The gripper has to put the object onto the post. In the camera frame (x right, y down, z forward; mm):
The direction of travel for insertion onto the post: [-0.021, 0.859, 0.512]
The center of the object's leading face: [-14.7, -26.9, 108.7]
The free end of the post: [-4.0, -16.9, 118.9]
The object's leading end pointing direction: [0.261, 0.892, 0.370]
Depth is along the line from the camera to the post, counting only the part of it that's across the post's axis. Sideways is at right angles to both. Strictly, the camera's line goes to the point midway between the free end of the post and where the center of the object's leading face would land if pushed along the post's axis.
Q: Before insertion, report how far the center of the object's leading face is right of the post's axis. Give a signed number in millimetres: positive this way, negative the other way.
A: -11.3

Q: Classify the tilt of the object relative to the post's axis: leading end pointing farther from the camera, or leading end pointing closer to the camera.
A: closer

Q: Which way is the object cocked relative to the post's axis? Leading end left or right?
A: right

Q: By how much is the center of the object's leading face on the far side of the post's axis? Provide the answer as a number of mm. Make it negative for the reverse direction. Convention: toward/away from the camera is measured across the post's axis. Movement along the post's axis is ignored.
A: -2.7
